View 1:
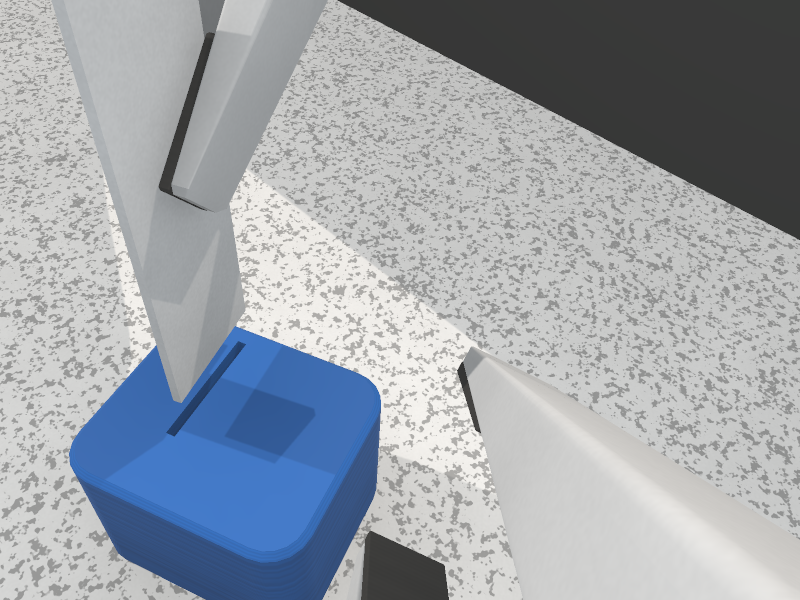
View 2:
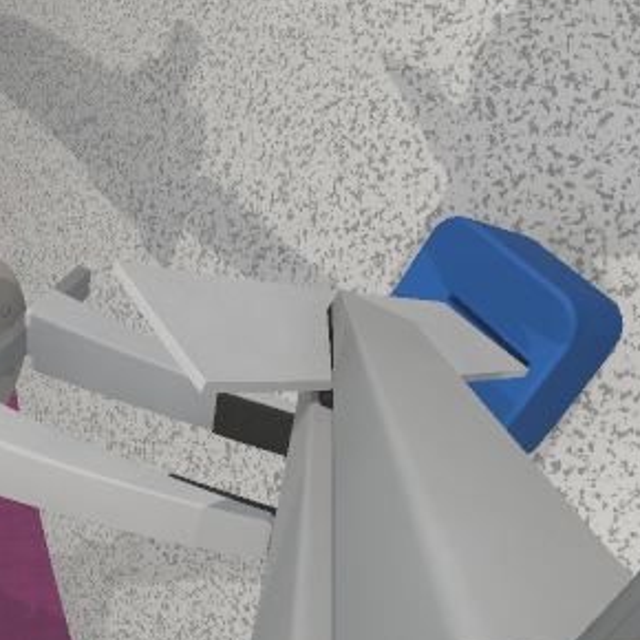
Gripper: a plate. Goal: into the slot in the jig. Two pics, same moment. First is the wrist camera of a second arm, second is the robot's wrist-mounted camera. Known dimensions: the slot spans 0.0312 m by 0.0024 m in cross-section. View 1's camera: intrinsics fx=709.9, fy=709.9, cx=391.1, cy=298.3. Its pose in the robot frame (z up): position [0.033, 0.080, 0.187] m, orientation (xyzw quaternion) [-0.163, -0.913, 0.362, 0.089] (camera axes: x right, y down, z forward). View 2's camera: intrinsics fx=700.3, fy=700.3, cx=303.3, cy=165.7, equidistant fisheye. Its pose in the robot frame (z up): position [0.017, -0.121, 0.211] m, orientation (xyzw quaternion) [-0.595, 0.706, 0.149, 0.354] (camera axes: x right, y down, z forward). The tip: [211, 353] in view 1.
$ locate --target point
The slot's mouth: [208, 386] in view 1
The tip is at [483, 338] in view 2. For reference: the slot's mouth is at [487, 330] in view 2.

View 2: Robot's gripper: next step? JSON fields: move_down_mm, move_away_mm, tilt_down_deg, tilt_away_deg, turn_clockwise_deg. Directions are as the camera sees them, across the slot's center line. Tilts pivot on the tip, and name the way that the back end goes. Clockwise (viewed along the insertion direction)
{"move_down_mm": -2.1, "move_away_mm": 3.2, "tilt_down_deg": 0, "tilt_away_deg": -1, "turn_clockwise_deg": 4}
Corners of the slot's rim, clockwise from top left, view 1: [238, 341], [246, 344], [174, 436], [165, 432]
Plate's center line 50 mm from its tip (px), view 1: [175, 189]
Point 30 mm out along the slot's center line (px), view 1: [188, 302]
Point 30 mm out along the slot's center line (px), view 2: [427, 327]
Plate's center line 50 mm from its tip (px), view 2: [360, 334]
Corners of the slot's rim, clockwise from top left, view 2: [451, 292], [530, 363], [525, 370], [447, 299]
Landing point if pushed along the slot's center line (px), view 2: [497, 338]
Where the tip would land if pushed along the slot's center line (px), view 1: [216, 374]
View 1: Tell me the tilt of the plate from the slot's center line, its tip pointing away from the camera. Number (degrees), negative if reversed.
0.7
